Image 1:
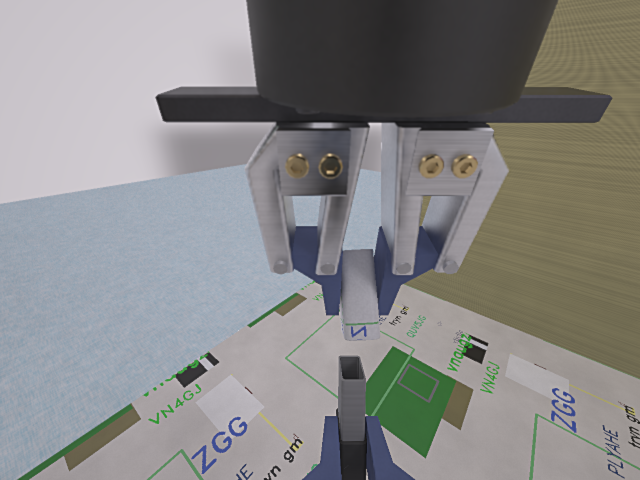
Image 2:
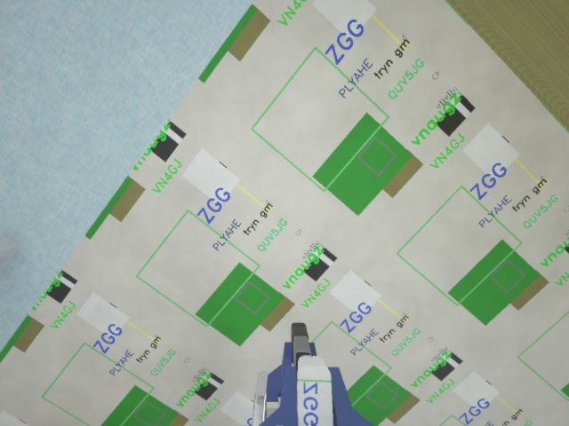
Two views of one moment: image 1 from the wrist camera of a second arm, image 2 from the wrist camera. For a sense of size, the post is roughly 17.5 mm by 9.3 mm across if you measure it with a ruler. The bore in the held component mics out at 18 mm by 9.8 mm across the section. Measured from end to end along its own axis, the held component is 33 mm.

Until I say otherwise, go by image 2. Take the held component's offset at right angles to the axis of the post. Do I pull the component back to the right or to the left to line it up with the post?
left
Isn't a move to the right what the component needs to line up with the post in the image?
No
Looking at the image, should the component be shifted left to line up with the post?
Yes
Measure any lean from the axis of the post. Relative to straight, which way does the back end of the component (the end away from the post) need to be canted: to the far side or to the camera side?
Far side
